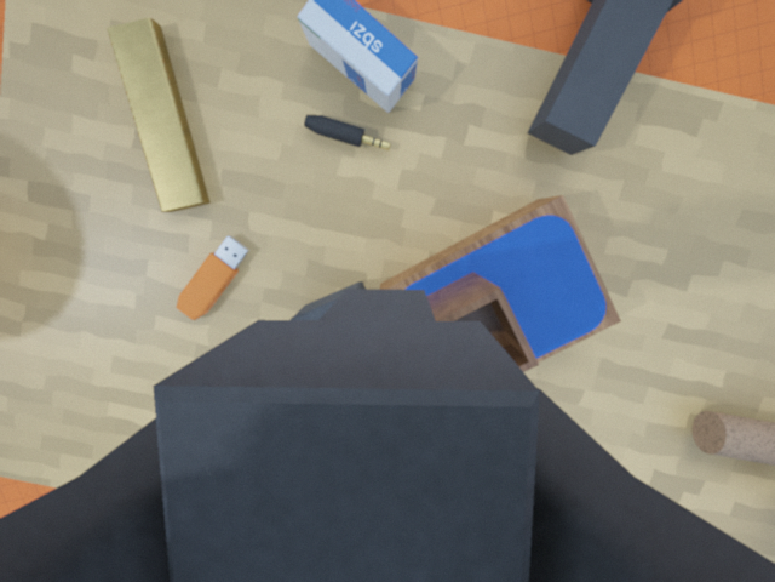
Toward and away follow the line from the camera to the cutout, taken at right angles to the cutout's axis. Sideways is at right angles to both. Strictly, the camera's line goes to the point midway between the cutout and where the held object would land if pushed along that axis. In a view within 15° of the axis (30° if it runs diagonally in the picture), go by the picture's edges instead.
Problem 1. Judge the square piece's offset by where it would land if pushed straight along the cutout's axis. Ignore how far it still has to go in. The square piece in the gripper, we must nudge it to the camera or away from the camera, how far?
Away from the camera, 19.0 mm.
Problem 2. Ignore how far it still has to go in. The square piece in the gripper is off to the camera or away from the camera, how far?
To the camera, 19.0 mm.
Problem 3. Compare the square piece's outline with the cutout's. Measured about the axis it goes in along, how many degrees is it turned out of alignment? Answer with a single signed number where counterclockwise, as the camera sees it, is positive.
-28.4 degrees
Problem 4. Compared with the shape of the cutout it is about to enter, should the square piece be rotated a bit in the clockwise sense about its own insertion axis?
No
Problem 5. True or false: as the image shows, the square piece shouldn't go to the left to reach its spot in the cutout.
True
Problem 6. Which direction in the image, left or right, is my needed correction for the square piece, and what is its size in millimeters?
Right, 26.3 mm
